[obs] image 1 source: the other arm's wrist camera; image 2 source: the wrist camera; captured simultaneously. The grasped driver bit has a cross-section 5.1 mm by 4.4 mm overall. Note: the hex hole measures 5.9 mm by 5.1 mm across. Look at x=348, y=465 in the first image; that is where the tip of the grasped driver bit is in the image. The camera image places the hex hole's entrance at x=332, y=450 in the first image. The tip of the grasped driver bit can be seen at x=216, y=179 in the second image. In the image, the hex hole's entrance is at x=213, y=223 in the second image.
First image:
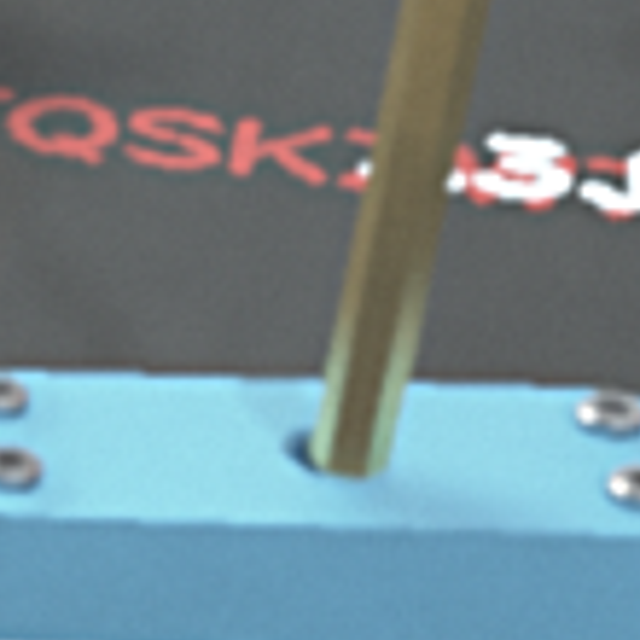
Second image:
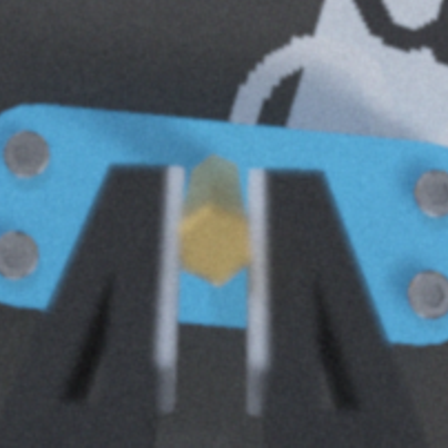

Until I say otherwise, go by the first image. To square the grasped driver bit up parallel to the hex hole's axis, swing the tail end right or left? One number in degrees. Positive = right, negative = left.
-1

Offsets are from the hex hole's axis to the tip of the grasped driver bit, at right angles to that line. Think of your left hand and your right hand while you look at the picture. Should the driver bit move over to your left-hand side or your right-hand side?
It should move over to the left-hand side.

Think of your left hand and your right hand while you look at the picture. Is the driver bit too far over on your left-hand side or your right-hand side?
It's too far over on the right-hand side.

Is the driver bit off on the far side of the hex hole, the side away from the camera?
No

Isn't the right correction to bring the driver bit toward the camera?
No

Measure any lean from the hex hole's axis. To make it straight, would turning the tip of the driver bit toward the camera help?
No

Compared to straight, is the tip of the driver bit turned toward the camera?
Yes

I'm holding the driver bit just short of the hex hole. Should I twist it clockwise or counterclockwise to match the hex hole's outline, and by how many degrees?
Counterclockwise, 18 degrees.

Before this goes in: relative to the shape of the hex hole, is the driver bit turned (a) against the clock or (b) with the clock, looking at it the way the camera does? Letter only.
b
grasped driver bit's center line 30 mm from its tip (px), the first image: x=441, y=23
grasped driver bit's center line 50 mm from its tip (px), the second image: x=214, y=240
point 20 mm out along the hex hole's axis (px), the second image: x=220, y=241
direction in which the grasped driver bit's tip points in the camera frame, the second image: [0.01, 0.15, 0.99]
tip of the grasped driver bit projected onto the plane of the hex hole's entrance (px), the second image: x=215, y=179
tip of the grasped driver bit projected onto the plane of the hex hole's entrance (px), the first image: x=345, y=482
